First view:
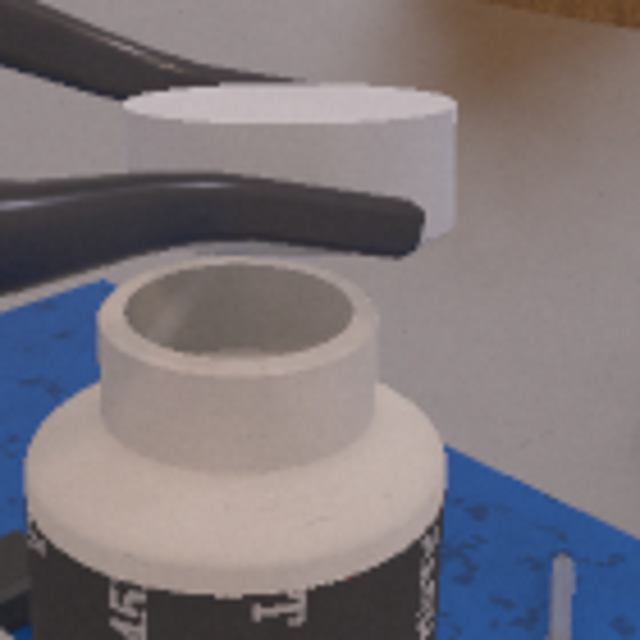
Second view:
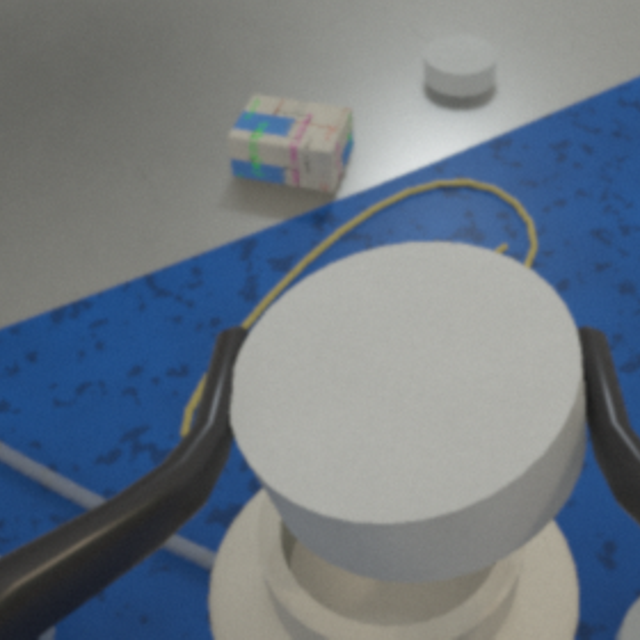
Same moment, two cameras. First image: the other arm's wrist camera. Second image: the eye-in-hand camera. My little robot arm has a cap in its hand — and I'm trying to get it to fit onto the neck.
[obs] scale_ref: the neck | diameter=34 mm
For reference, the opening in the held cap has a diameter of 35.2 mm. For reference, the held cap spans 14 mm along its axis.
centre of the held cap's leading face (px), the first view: [292, 222]
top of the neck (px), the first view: [239, 308]
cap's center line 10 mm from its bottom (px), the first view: [291, 138]
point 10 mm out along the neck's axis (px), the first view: [240, 232]
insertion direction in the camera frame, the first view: [-0.05, 0.93, 0.36]
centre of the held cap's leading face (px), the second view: [423, 438]
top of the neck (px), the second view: [391, 526]
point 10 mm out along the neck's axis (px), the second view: [389, 487]
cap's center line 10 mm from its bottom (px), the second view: [408, 390]
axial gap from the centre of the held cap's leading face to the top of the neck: 1.2 cm
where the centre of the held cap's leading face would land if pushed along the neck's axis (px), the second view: [422, 490]
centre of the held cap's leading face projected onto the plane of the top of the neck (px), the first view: [290, 318]
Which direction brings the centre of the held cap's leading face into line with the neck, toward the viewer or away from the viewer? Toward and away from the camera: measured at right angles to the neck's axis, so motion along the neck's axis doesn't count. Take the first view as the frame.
away
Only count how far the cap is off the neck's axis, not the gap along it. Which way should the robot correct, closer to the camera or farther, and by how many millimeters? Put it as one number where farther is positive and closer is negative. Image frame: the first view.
+3 mm
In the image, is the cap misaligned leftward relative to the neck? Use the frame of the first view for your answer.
No
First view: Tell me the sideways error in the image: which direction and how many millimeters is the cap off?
Right, 6 mm
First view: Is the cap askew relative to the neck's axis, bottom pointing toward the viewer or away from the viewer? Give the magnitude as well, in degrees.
toward, 10 deg
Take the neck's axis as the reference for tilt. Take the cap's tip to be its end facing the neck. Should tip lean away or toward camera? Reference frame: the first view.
away
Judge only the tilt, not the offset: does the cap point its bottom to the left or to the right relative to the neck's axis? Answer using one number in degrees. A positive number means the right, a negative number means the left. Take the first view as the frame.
2
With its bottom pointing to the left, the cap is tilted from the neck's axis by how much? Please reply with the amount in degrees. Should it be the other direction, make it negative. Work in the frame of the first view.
-2
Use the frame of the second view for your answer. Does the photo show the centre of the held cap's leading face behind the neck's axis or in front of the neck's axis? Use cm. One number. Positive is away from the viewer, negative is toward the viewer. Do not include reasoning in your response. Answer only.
0.5
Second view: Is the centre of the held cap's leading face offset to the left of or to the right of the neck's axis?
right
